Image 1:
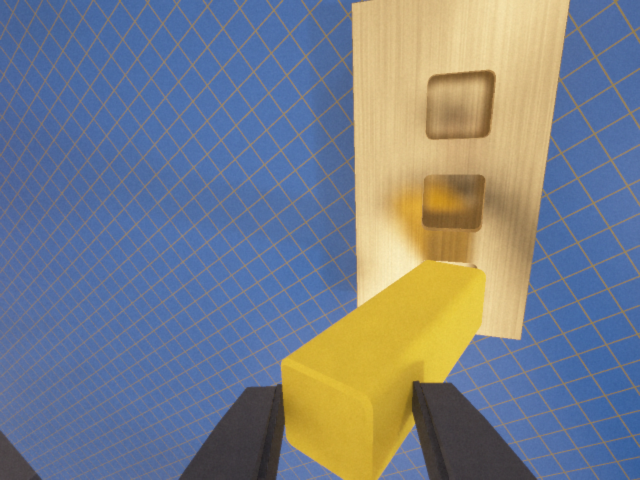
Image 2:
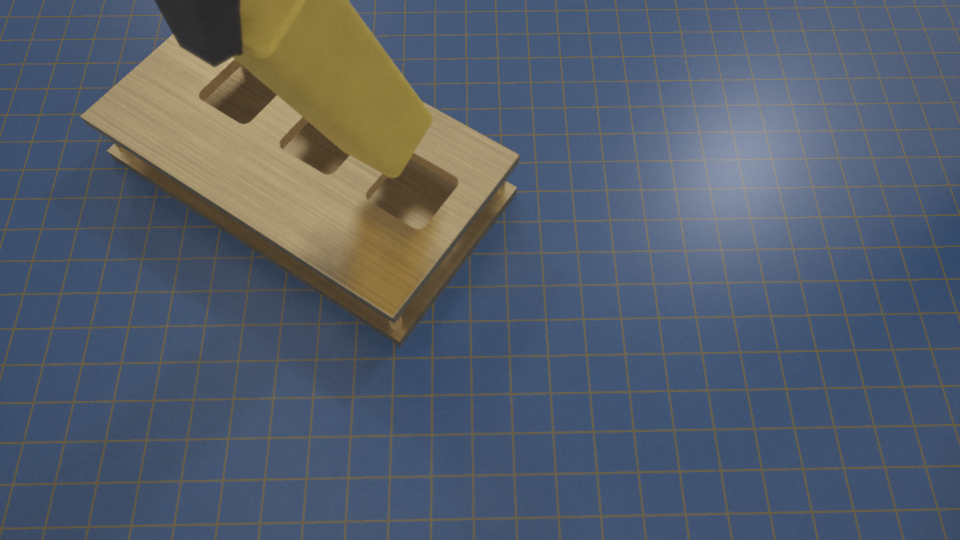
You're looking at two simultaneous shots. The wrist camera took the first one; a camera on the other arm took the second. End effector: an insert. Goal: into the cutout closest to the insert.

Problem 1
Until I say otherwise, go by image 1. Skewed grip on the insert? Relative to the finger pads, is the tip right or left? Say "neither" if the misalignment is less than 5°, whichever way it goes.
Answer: right
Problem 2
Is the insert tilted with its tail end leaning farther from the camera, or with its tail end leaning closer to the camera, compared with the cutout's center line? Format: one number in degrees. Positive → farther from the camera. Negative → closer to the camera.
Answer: -4
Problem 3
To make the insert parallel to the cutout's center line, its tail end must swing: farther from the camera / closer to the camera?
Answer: farther
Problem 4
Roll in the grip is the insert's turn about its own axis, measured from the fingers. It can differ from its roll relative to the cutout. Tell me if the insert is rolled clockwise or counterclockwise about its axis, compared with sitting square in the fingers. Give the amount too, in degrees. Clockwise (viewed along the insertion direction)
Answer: clockwise, 2°
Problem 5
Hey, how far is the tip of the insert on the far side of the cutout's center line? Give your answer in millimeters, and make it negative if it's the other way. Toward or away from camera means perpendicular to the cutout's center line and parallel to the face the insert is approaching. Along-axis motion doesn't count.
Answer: -10
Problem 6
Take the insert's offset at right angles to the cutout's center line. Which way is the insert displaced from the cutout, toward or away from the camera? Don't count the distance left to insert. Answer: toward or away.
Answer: toward
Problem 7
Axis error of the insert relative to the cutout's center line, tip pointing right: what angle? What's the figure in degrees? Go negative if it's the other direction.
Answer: 19
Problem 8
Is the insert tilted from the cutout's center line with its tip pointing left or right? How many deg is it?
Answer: right, 19°
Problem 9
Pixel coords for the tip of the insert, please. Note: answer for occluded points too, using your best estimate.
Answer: [451, 292]
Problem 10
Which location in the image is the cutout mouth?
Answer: [446, 286]
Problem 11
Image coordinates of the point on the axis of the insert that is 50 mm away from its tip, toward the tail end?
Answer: [401, 343]
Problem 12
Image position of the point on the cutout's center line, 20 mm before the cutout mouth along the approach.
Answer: [446, 304]
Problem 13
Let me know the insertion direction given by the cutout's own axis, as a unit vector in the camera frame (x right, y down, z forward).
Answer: [0.32, -0.31, 0.90]
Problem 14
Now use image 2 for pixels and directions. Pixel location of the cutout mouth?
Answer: [412, 188]
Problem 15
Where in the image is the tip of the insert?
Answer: [386, 133]
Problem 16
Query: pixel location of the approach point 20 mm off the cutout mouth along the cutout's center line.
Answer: [408, 159]
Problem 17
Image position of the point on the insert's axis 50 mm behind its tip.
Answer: [329, 71]
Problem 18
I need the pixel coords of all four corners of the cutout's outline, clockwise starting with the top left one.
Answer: [404, 147], [462, 180], [420, 232], [362, 197]
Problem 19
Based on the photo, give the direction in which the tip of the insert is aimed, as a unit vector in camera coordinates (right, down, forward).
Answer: [0.22, 0.19, 0.96]
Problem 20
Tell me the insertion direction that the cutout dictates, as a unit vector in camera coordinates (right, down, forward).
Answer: [0.00, 0.44, 0.90]
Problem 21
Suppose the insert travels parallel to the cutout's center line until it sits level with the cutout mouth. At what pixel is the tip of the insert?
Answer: [394, 174]
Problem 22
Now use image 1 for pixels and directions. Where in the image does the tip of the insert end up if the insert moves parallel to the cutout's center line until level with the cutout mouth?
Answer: [450, 269]
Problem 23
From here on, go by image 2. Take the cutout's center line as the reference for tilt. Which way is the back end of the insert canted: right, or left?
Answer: It's canted left.
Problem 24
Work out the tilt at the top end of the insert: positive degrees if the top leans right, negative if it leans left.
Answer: -15°
